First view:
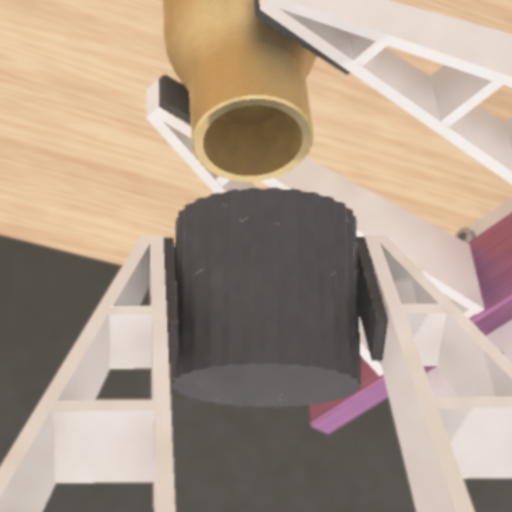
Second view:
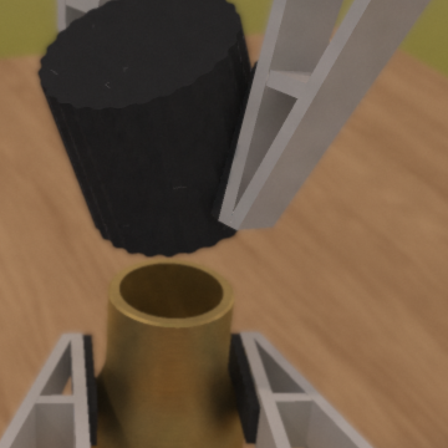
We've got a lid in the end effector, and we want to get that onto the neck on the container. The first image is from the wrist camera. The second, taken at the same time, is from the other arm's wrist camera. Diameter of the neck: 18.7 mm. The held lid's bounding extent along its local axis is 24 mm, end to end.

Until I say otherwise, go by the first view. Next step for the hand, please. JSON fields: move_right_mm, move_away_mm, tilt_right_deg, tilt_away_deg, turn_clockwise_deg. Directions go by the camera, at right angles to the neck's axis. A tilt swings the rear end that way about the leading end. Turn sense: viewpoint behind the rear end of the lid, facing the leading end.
{"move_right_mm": -0.7, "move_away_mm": -0.1, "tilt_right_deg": 5, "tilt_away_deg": -20, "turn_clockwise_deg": 0}
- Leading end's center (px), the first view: [265, 221]
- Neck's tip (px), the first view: [252, 141]
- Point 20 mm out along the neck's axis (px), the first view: [262, 240]
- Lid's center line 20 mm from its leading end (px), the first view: [265, 356]
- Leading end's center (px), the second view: [181, 192]
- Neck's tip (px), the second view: [171, 289]
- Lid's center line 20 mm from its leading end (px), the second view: [145, 72]
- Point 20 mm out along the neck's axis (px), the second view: [179, 166]
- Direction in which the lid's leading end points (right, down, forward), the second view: [0.29, 0.68, 0.67]
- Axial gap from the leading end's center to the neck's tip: 16 mm
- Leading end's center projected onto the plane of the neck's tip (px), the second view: [174, 291]
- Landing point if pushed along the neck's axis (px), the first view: [257, 141]
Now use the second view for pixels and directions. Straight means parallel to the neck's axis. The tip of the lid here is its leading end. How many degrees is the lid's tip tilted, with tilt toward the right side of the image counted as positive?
16°
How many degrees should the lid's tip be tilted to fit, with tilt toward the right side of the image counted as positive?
-16°
